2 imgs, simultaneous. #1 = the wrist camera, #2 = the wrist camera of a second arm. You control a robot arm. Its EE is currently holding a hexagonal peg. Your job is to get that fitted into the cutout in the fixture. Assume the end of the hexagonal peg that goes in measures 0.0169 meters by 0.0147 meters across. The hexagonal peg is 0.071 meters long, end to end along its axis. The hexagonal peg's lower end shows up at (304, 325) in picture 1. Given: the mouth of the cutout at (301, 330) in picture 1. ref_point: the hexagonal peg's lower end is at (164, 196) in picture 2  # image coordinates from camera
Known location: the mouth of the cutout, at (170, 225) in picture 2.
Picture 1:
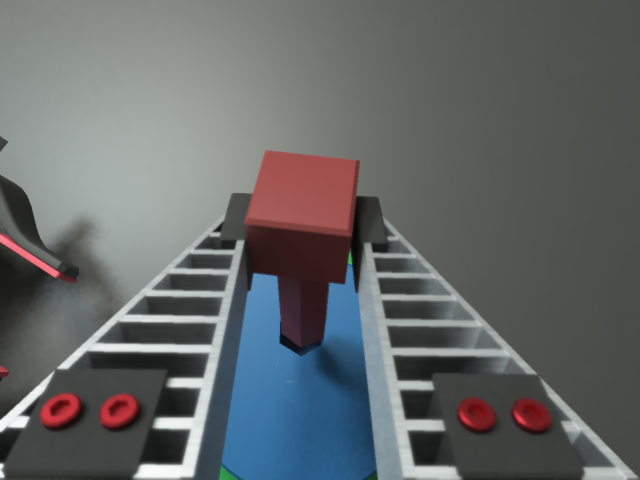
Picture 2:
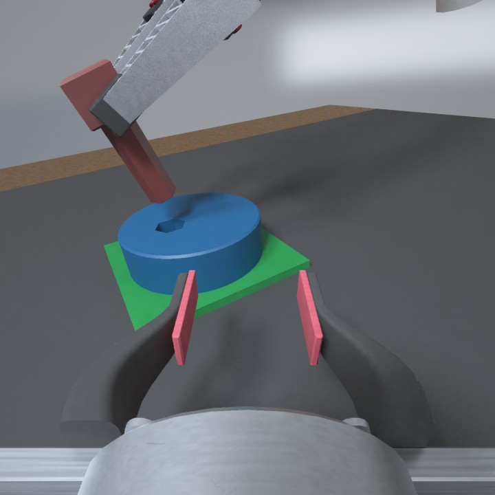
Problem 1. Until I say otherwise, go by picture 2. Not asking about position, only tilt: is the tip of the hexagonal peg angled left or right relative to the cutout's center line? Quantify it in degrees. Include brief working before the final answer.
Tip at (164, 196)
50 mm back along its center line: (112, 114)
If it were straight, that would be at (142, 104)
The difference has a component of 31.5 px left
At about 2.07 px/mm, that's 31.5 / 2.07 = 15.2 mm
Its top leans asin(15.2 / 50) = 18° that way, so its tip points right
Final answer: Right, 18°

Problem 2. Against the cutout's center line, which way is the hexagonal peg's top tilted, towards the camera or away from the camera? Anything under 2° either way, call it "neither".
Towards

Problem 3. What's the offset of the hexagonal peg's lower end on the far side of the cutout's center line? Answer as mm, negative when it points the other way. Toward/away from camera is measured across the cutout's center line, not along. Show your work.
Tip at (164, 196), cutout at (170, 225)
Gap along the axis ≈ 19.2 mm
Pushed straight in, it lands at (171, 224)
Its miss has a component of 0.7 px away from the camera
Scale that way ≈ 0.68 px/mm
Offset = 0.7 / 0.68 = 1.0 mm
Final answer: 1.0

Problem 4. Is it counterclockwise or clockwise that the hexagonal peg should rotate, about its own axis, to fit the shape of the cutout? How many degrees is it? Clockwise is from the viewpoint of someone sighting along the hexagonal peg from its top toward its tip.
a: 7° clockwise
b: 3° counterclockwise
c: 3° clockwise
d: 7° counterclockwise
d

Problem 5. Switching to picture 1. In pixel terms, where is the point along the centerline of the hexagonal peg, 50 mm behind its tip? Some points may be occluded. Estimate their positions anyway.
(305, 241)

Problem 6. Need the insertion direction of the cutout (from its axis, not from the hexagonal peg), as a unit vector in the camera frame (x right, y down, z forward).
[-0.04, 0.31, 0.95]

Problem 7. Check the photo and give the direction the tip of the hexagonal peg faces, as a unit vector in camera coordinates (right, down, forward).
[-0.03, 0.59, 0.80]

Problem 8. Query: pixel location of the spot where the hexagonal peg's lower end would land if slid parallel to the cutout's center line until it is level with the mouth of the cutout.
(304, 332)

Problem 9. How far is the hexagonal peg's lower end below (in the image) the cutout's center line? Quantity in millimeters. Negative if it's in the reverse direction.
0.8

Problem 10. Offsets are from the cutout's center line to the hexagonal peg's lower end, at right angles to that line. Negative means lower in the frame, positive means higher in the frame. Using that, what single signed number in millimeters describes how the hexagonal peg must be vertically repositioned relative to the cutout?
+0.8 mm
